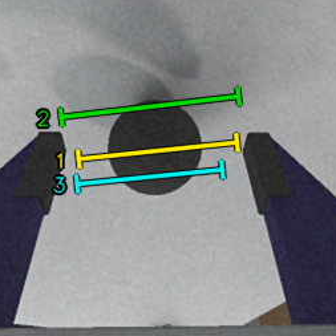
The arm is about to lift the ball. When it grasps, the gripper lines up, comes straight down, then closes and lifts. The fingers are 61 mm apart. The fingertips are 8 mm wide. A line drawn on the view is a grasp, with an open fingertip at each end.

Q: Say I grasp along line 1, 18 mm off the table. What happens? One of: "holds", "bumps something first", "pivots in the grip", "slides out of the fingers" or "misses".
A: holds
